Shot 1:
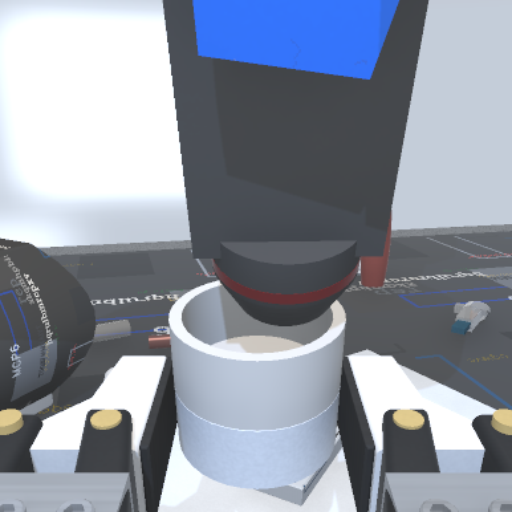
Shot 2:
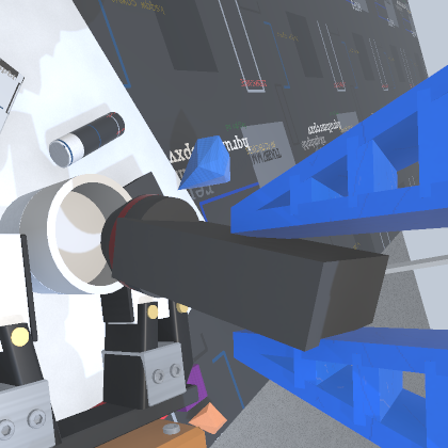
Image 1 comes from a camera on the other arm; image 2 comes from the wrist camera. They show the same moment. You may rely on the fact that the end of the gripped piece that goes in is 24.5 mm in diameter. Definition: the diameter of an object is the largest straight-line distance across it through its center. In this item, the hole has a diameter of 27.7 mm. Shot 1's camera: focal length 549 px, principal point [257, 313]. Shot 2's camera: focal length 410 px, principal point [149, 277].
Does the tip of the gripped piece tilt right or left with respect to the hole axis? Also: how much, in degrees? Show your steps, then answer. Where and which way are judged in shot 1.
Tip at [284, 292]
30 mm back along its center line: [288, 131]
If it were straight, that would be at [289, 115]
The difference has a component of 1.5 px left
At about 6.88 px/mm, that's 1.5 / 6.88 = 0.2 mm
Its back end leans asin(0.2 / 30) = 0° that way
Final answer: 0°
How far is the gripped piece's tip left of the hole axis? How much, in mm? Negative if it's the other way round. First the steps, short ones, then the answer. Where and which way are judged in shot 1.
Tip at [284, 292], hole at [257, 312]
Gap along the axis ≈ 4.7 mm
Pushed straight in, it lands at [283, 316]
Its miss has a component of 26.7 px right
Scale that way ≈ 5.49 px/mm
Offset = 26.7 / 5.49 = 4.9 mm
Final answer: -4.9
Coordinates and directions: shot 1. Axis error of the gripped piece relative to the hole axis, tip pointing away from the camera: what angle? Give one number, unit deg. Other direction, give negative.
15
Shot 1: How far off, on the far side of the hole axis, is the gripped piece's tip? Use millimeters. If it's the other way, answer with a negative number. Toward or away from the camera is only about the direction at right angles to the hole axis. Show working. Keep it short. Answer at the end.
Shot 1: tip at [284, 292], hole at [257, 312]
Shot 2: tip at [125, 237], hole at [100, 234]
Let g be the gap along the axis, d the offset away from shot 1's camera, and s the offset to the right in shot 1
s ≈ 4.9 mm
In shot 1 it looks 3.5 mm out along the axis: 0.88 g + 0.47 d - 0.01 s = 3.5
In shot 2 it looks 1.9 mm across the axis (down is positive): -0.99 d + 0.15 s = 1.9
Solving: g = 4.7 mm, d = -1.2 mm
Final answer: -1.2
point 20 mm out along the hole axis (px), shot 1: [257, 206]
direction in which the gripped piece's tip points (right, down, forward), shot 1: [0.01, 0.73, 0.69]
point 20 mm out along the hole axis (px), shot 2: [153, 225]
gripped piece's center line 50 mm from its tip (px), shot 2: [301, 284]
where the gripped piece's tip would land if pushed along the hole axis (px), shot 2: [114, 239]
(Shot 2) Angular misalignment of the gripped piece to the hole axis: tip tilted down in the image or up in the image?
up
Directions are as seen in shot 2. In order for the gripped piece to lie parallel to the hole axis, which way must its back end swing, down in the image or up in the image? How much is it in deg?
up, 15°
